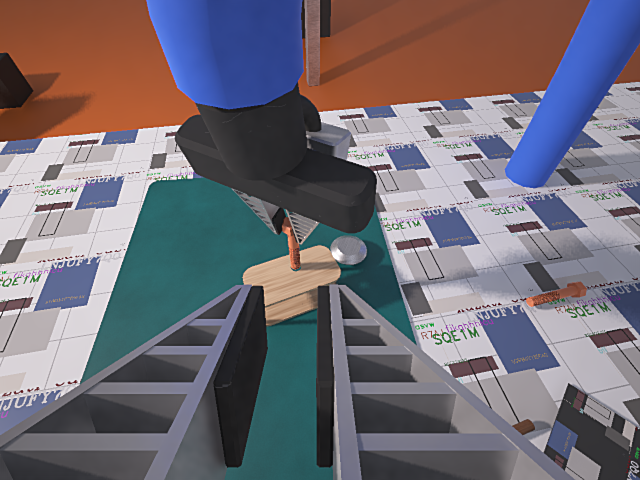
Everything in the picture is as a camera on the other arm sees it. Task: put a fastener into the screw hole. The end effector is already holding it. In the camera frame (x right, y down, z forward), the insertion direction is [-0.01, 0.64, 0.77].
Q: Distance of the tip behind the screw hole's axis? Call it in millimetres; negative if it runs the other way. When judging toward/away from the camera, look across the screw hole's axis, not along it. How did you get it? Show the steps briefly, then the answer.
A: Tip at (295, 265), screw hole at (296, 266)
Gap along the axis ≈ 2.4 mm
Pushed straight in, it lands at (295, 267)
Its miss has a component of 0.1 px toward the viewer
Scale that way ≈ 0.81 px/mm
Offset = 0.1 / 0.81 = 0.1 mm
Final answer: -0.1
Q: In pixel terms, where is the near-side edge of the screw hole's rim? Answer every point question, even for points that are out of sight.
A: (296, 271)
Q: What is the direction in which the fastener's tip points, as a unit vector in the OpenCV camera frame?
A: [-0.01, 0.64, 0.77]
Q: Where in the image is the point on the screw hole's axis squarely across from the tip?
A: (295, 265)
